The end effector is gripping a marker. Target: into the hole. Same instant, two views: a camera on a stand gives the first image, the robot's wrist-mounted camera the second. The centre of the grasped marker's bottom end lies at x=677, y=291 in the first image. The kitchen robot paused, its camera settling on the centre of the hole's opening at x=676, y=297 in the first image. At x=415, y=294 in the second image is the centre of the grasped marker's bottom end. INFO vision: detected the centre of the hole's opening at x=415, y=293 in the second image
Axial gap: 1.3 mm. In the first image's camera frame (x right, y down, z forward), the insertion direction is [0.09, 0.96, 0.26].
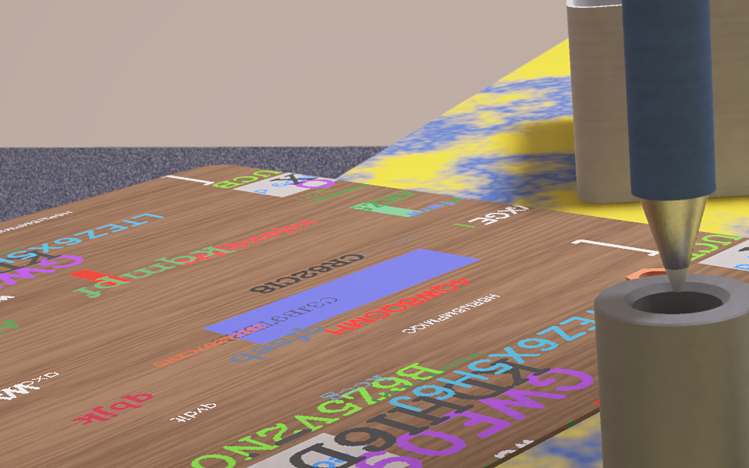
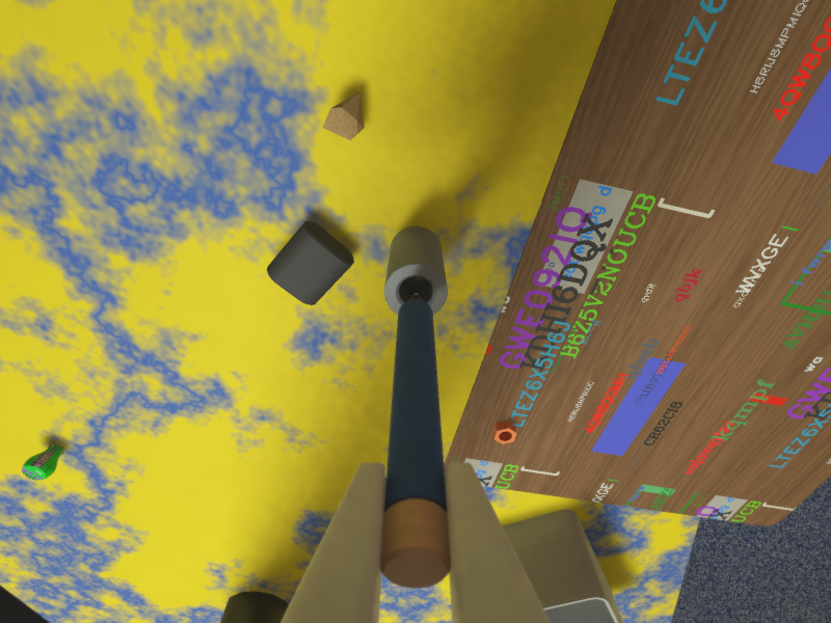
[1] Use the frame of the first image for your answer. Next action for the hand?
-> It's lined up and straight, so push it straight in.
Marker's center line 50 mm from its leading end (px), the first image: x=666, y=32
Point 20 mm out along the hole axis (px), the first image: x=672, y=197
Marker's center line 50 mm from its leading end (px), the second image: x=415, y=354
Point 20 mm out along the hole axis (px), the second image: x=415, y=313
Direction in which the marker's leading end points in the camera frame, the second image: [0.00, -0.50, 0.86]
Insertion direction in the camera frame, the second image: [0.00, -0.50, 0.86]
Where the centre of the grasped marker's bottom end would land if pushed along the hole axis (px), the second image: x=415, y=293
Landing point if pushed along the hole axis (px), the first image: x=677, y=297
